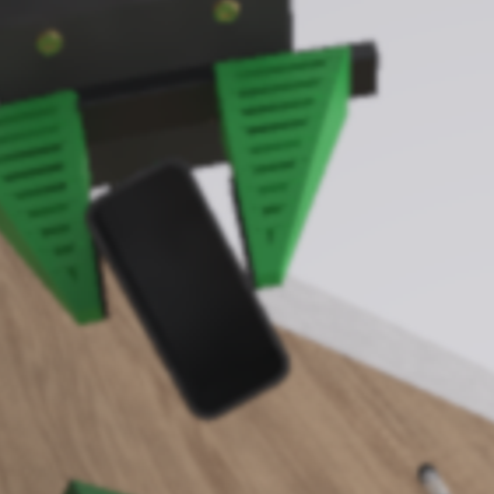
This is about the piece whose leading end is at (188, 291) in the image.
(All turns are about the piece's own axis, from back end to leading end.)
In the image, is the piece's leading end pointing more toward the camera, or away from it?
Toward
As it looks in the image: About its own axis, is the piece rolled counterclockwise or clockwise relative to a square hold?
Counterclockwise
